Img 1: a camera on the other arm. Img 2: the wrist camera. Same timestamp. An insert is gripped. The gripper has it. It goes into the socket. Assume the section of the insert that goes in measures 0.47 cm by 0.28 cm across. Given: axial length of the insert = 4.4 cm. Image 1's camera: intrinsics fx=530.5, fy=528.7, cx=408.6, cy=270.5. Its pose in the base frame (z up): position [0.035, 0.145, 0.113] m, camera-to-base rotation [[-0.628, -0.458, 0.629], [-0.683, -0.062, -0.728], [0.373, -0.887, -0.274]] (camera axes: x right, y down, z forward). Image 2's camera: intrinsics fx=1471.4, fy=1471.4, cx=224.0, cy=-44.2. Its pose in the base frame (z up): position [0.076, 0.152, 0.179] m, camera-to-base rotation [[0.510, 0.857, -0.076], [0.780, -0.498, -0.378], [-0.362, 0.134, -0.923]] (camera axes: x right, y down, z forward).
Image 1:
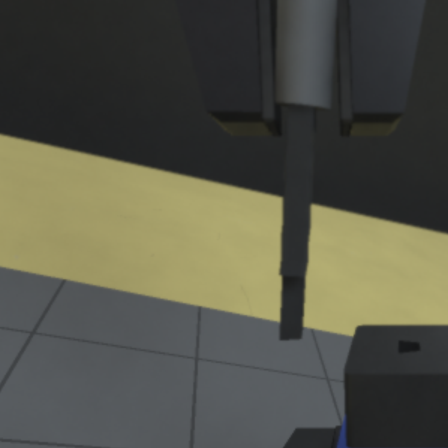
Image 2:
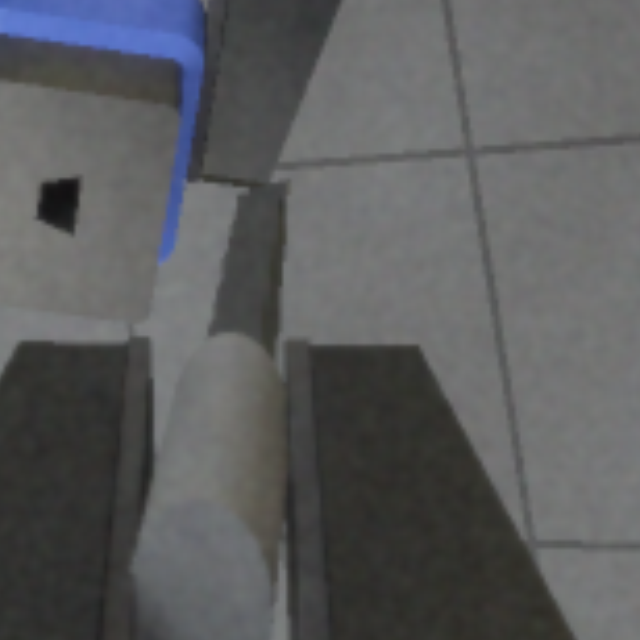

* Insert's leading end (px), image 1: [291, 335]
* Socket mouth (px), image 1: [409, 346]
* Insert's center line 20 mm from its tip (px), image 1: [299, 182]
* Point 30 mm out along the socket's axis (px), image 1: [409, 124]
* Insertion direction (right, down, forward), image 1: [0.00, 0.97, 0.23]
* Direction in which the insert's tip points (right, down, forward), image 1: [-0.10, 0.97, 0.23]
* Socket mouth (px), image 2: [58, 203]
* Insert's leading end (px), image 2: [268, 206]
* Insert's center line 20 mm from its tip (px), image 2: [245, 344]
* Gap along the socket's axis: 3.1 mm
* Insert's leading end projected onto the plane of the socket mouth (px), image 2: [267, 189]
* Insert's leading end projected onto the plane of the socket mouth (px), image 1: [292, 356]

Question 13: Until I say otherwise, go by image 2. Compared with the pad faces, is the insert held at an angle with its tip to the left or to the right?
Right

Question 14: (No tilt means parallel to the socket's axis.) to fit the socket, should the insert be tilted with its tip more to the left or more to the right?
left

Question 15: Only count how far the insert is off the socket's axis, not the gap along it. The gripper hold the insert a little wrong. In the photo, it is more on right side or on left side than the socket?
Right side

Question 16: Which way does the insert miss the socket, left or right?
right

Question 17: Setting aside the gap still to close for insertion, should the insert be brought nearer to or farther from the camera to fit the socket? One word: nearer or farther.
farther

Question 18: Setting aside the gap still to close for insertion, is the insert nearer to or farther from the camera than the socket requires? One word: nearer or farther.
nearer

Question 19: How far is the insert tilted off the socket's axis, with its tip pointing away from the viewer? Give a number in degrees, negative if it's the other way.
0.1
